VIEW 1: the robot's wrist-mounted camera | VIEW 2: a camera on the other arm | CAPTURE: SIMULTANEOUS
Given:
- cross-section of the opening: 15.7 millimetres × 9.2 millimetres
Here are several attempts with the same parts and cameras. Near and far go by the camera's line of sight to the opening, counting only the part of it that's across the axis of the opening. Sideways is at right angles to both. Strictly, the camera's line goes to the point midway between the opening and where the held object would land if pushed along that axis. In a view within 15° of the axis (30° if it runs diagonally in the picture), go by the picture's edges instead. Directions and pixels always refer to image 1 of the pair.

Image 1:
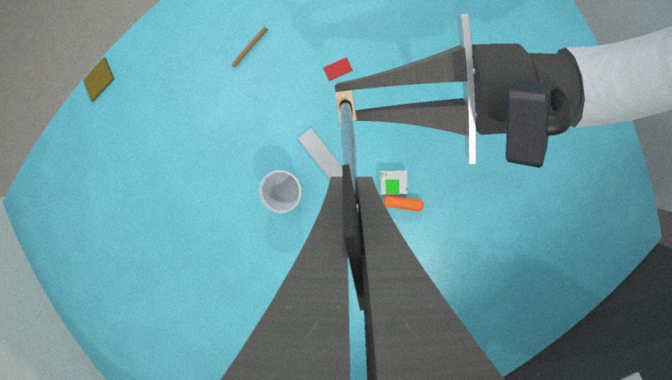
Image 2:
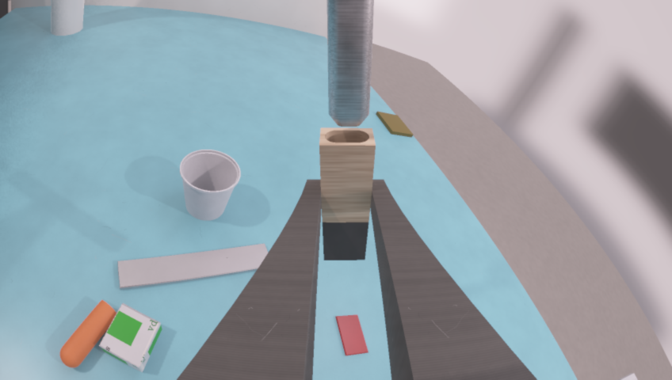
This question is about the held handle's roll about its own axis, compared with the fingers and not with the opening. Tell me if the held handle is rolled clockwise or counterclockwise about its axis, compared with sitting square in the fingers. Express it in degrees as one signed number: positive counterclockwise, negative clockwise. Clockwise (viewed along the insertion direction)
10
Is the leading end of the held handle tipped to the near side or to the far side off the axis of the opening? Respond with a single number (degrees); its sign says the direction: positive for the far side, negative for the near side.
0
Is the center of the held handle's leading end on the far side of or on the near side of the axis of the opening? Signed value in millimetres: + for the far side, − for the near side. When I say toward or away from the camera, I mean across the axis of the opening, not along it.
-0.5
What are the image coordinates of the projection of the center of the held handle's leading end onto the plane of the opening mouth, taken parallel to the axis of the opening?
(346, 109)
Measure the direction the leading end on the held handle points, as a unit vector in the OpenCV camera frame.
[0.01, -0.50, 0.87]

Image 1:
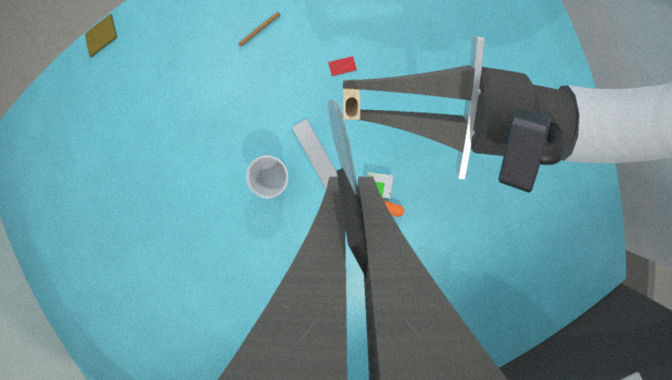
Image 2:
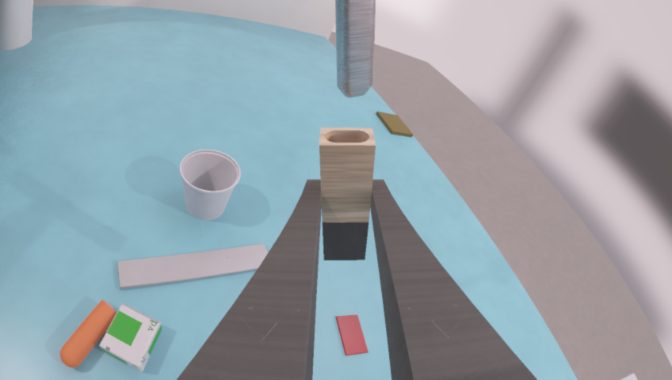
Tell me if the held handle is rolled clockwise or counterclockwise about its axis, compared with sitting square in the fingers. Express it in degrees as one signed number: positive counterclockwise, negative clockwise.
22
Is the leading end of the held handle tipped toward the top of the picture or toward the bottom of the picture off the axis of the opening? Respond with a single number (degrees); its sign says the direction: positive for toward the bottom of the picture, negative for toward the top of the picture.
-1
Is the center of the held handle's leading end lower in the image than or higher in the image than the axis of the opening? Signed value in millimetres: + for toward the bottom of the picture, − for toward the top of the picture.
-3.1
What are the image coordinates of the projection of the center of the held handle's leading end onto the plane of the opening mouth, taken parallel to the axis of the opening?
(334, 103)
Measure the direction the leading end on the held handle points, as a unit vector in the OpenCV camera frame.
[-0.07, -0.52, 0.85]

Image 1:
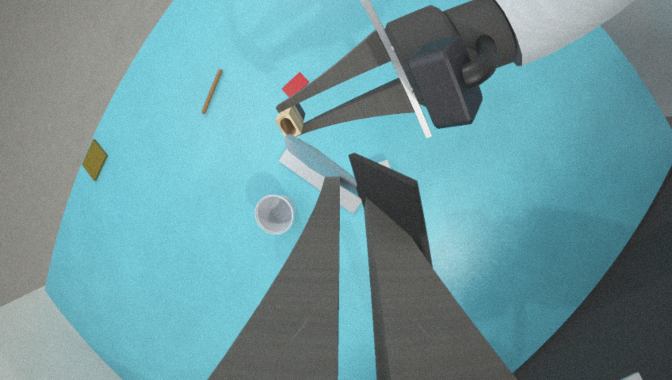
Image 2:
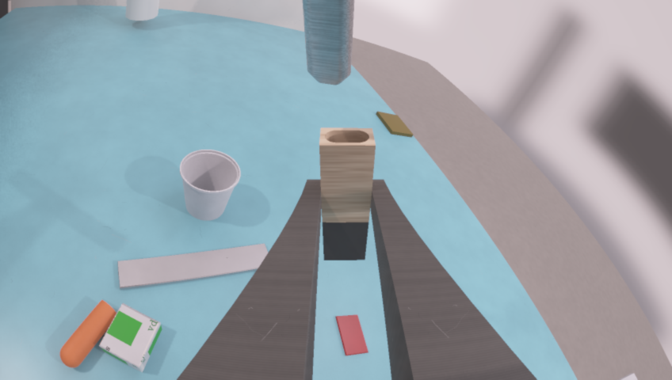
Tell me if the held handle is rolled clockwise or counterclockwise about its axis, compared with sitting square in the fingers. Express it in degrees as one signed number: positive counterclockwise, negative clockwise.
17
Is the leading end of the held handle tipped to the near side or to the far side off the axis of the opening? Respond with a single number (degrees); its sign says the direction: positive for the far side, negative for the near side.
17
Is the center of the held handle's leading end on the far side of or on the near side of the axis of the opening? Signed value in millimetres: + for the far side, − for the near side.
3.8
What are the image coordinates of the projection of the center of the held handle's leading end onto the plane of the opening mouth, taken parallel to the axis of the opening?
(292, 133)
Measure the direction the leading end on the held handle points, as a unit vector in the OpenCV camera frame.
[-0.35, -0.28, 0.89]

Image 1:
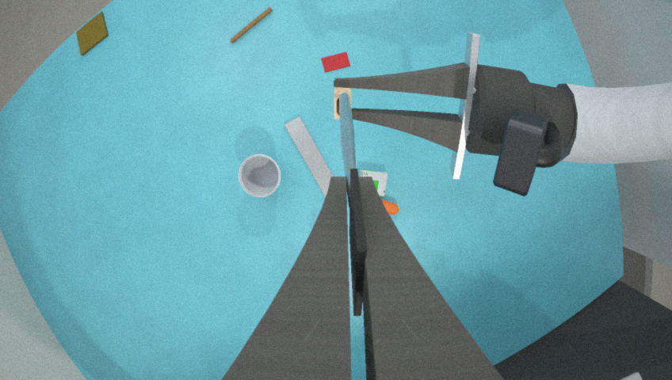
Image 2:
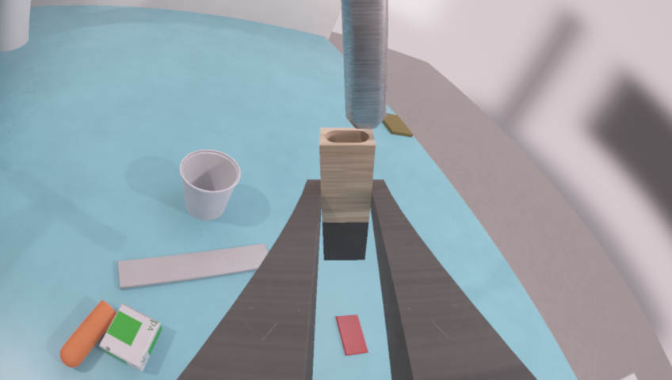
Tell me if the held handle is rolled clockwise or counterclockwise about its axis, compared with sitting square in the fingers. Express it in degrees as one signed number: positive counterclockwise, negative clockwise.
0
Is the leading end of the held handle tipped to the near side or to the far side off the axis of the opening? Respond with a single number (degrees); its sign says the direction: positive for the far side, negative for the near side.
-3
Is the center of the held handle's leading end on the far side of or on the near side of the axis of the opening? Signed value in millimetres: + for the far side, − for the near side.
-6.3
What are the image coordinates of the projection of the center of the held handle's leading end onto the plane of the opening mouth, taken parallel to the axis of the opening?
(344, 98)
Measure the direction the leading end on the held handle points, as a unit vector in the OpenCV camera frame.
[-0.01, -0.56, 0.83]
